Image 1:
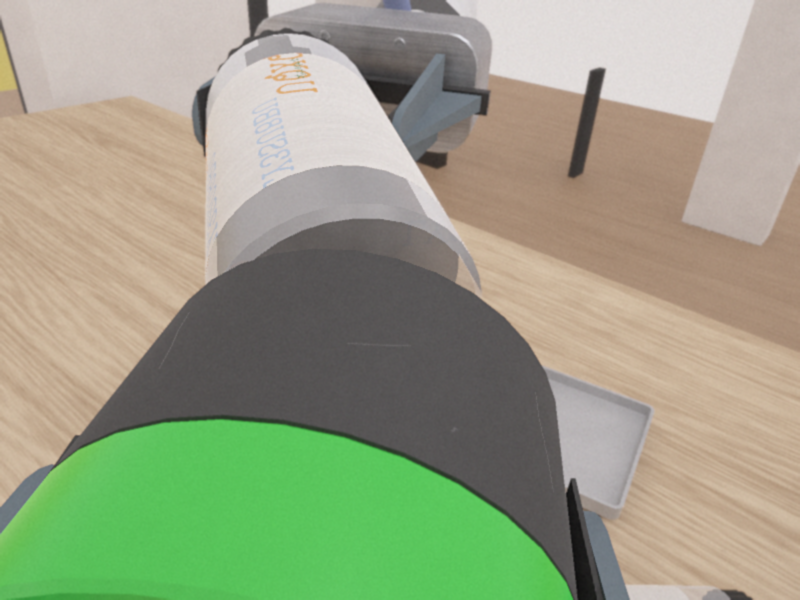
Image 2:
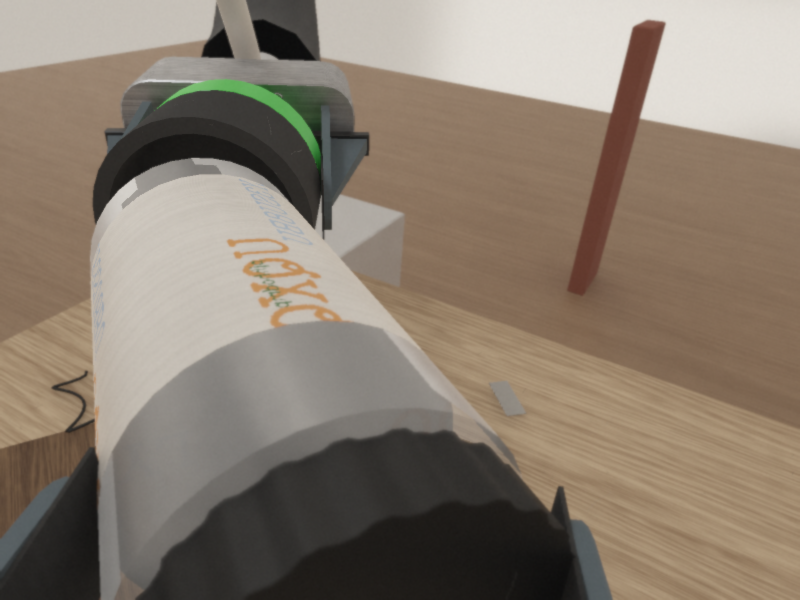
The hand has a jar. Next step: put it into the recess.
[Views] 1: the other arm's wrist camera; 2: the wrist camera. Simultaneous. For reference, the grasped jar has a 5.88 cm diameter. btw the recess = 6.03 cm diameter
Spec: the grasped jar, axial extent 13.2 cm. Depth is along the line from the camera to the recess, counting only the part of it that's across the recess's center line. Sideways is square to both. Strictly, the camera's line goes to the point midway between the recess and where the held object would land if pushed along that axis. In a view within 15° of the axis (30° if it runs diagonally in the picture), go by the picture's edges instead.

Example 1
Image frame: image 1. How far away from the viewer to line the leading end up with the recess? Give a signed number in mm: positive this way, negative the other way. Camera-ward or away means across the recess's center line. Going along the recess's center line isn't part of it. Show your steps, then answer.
Image 1: leading end at (352, 332), recess at (352, 425)
Image 2: leading end at (203, 256), recess at (205, 225)
Let g be the gap along the axis, d the offset away from image 1's camera, and s the offset to the right in image 1
s ≈ -5.4 mm
In image 1 it looks 18.2 mm out along the axis: 0.73 g - 0.69 d - 0.02 s = 18.2
In image 2 it looks 8.3 mm out along the axis: 0.48 g + 0.63 d + 0.61 s = 8.3
Solving: g = 24.5 mm, d = -0.3 mm
Answer: 0.3

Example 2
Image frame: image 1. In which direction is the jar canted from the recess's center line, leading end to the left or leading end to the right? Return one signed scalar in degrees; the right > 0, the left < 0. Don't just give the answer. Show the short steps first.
Leading end at (352, 332)
50 mm back along its center line: (319, 214)
If it were straight, that would be at (389, 227)
The difference has a component of 70.1 px to the left
At about 3.64 px/mm, that's 70.1 / 3.64 = 19.3 mm
Its tail end leans asin(19.3 / 50) = 23° that way, so its leading end points to the right
Answer: 23

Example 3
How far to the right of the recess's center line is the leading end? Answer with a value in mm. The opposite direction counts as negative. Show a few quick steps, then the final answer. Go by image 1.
Leading end at (352, 332), recess at (352, 425)
Gap along the axis ≈ 24.6 mm
Pushed straight in, it lands at (323, 414)
Its miss has a component of 30.6 px to the left
Scale that way ≈ 5.69 px/mm
Offset = 30.6 / 5.69 = 5.4 mm
Answer: -5.4

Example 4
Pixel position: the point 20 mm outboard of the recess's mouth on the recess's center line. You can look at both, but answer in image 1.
(372, 355)

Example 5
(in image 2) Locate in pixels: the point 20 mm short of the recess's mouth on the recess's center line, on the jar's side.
(189, 253)

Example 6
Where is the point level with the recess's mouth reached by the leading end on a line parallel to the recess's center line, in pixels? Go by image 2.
(220, 221)

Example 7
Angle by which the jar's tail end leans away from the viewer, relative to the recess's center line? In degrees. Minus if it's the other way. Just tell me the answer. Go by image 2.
-15

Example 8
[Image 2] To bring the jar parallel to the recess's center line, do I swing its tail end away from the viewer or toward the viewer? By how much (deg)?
15° away
